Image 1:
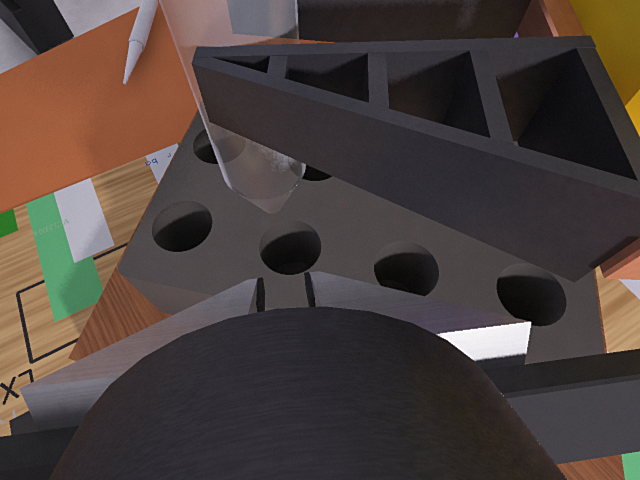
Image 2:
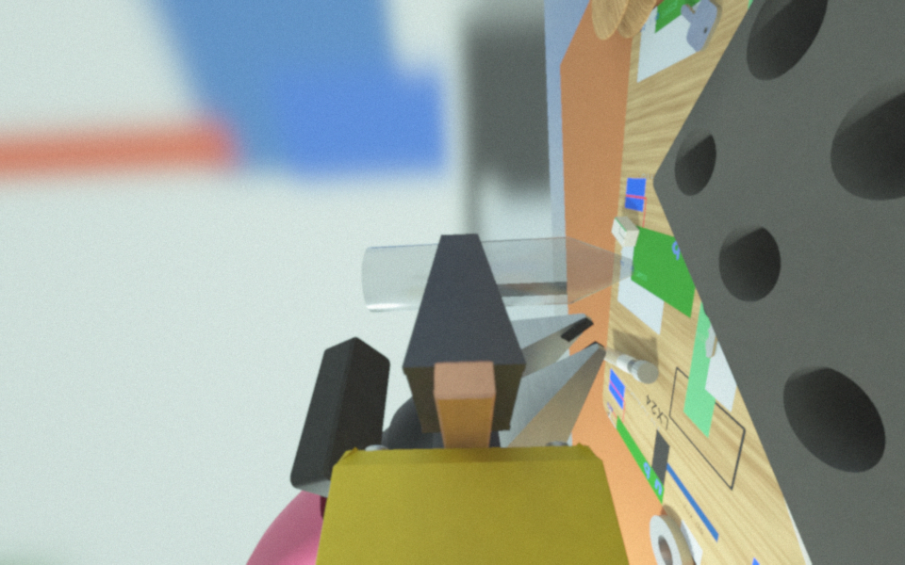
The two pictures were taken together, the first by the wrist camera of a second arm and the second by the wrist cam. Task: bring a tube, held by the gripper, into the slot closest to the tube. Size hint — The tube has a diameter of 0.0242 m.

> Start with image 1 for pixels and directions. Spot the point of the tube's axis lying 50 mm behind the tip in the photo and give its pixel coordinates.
[247, 83]
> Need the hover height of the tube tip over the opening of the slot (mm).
36.0 mm
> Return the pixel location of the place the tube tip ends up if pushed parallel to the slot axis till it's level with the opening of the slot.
[281, 254]
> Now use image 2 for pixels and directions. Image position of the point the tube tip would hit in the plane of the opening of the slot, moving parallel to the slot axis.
[734, 263]
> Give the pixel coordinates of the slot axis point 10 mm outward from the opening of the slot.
[715, 263]
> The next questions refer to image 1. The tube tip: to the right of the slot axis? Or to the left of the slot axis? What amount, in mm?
Left, 4.3 mm
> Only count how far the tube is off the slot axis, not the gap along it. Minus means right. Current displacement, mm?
4.3 mm
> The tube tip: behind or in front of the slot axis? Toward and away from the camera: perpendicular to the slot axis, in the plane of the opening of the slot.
In front
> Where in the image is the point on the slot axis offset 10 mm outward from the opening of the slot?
[288, 234]
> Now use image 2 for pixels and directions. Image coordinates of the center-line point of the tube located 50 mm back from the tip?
[489, 274]
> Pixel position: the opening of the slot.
[746, 262]
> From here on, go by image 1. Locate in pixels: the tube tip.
[272, 206]
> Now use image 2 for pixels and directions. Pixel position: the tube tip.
[630, 267]
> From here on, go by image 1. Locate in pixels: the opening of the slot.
[290, 246]
